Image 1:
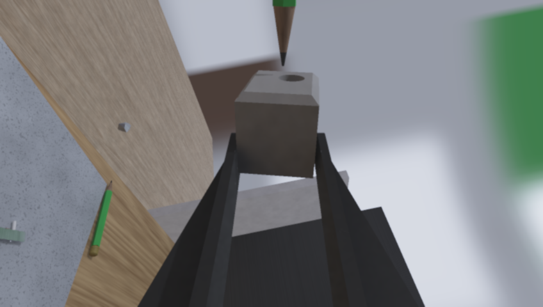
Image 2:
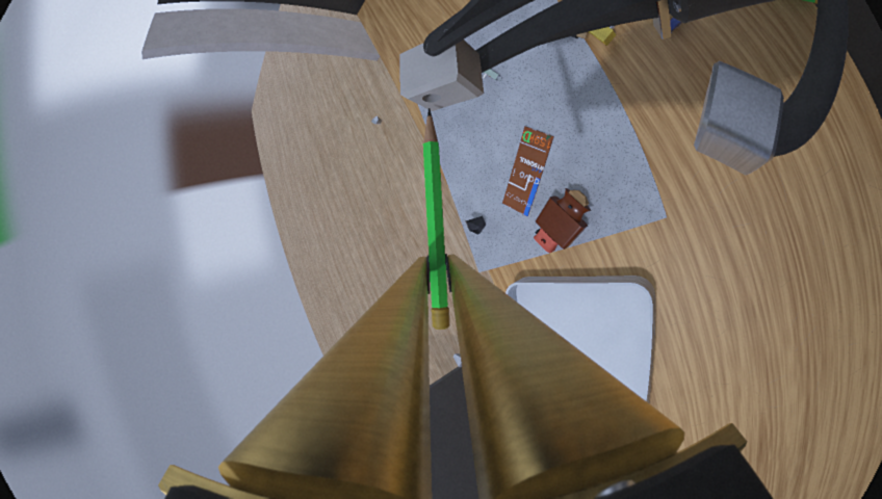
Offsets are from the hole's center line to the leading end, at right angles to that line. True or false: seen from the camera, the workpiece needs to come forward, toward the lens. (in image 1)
True
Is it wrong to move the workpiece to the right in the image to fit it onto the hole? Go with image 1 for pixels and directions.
No
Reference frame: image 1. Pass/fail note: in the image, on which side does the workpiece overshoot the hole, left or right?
Left
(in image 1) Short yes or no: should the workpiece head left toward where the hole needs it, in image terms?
No
